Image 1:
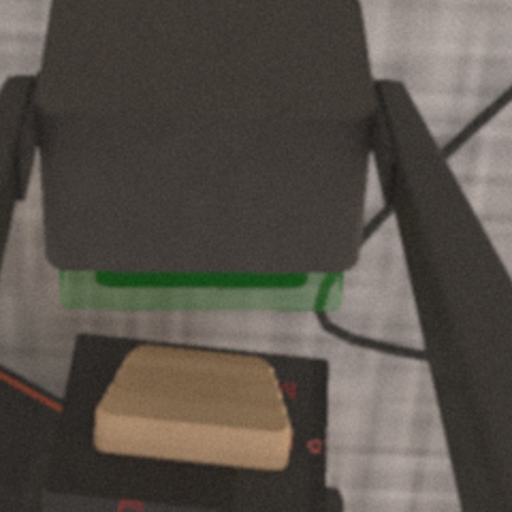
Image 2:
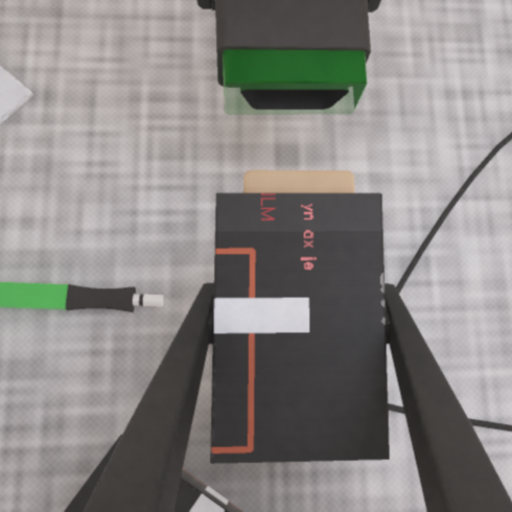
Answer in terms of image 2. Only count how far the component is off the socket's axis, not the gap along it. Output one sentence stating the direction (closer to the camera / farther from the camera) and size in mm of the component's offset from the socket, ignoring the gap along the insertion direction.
The component is 4.3 mm closer to the camera.

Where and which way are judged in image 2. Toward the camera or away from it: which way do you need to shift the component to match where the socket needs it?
Away

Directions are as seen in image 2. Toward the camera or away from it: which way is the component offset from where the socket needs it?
Toward

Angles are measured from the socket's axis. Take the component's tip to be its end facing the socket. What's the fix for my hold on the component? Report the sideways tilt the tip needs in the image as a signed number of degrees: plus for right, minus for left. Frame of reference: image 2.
-2.7°

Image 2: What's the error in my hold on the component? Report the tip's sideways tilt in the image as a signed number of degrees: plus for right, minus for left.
2.7°
